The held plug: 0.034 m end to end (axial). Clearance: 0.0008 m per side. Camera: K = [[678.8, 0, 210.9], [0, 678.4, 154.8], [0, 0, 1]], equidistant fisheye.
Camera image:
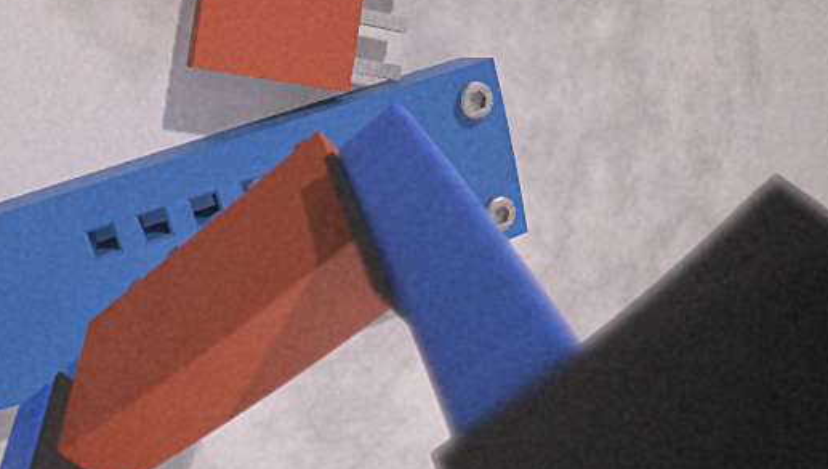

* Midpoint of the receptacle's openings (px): (206, 209)
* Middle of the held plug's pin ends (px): (218, 221)
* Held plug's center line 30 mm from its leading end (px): (220, 359)
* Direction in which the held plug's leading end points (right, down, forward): [0.00, -0.39, 0.92]
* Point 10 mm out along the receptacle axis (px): (214, 225)
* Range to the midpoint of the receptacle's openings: 10.0 cm

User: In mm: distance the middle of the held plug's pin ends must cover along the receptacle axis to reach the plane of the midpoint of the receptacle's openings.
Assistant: Unclear when looking along the axis: probably 0 to 10 mm. A side view would help.
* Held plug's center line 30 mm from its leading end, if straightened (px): (255, 290)
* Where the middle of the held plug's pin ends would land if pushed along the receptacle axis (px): (214, 213)
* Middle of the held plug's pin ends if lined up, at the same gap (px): (209, 216)

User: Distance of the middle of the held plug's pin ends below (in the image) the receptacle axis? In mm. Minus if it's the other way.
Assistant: 0.7

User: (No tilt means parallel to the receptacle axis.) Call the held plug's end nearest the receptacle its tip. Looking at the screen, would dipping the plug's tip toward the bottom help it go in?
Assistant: Yes

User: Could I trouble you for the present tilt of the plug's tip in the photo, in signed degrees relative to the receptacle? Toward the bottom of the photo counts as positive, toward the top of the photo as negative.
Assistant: -15°

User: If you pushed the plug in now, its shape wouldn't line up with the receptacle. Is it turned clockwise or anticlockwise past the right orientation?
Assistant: It's turned anticlockwise past it.

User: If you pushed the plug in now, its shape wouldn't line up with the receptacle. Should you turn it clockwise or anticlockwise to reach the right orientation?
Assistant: Turn it clockwise.
